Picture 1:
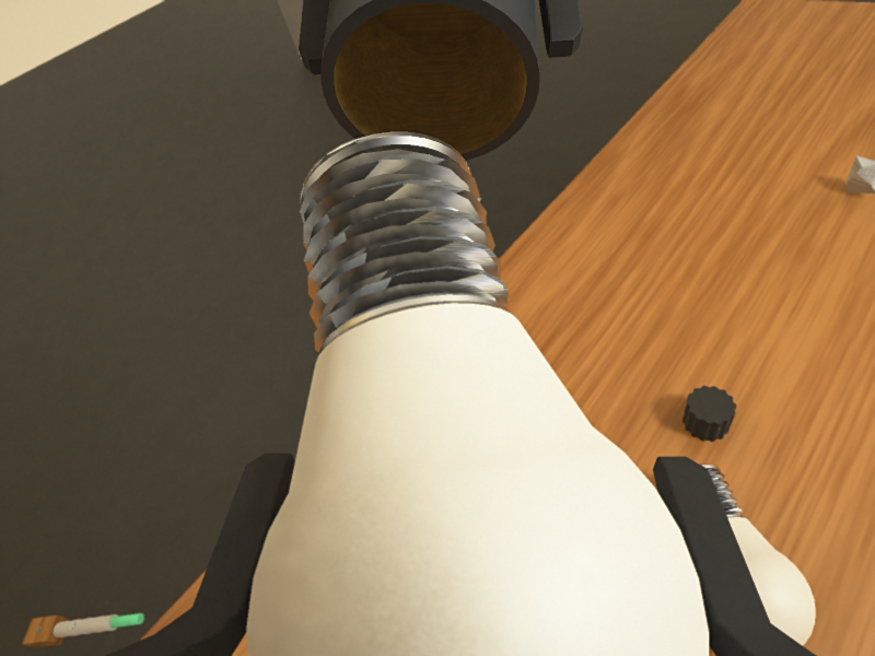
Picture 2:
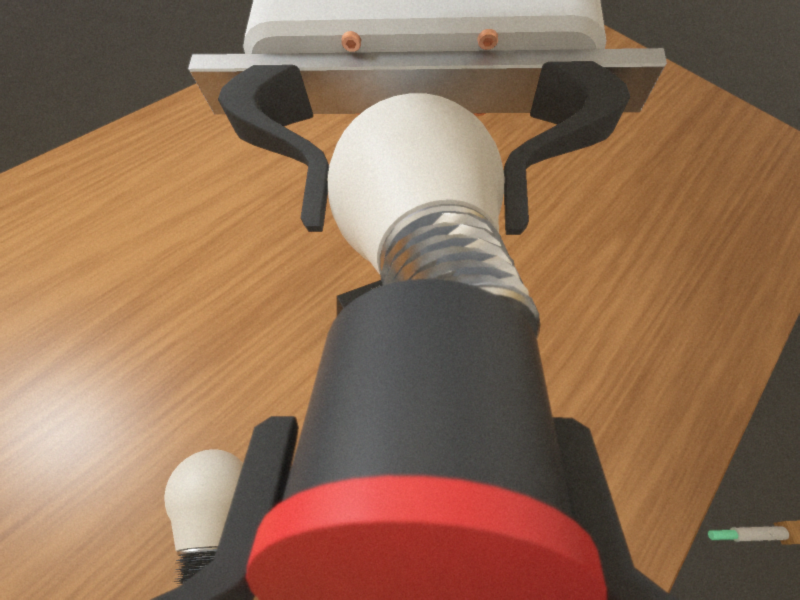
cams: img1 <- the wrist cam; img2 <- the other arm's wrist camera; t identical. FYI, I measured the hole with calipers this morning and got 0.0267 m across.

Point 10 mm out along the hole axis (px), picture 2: (431, 315)
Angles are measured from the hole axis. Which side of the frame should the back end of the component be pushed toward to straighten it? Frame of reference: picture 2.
Right
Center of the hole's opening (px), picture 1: (430, 93)
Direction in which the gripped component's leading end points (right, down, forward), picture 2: [0.15, 0.67, -0.73]
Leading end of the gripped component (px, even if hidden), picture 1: (387, 194)
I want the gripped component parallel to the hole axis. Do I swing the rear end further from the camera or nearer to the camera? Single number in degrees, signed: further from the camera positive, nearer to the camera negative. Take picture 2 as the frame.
+3
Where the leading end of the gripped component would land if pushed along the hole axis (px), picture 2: (473, 398)
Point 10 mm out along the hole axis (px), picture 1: (428, 150)
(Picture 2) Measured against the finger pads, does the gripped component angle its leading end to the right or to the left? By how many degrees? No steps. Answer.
13 deg right
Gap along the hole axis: 11.2 mm
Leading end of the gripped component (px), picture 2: (470, 345)
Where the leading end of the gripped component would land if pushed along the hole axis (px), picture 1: (391, 134)
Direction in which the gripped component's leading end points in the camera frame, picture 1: [-0.20, -0.89, 0.42]
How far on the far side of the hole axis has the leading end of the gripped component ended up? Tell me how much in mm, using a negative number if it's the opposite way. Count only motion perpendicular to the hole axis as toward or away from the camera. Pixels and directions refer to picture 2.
+8.1
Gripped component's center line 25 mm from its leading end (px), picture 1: (419, 348)
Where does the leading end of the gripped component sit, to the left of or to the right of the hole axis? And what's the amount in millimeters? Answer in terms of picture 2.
6.2 mm right
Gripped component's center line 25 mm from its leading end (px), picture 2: (439, 257)
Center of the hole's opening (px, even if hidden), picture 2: (430, 362)
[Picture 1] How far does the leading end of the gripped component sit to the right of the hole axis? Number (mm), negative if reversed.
-5.4
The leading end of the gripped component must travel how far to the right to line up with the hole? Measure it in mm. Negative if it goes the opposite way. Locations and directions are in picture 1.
+5.4
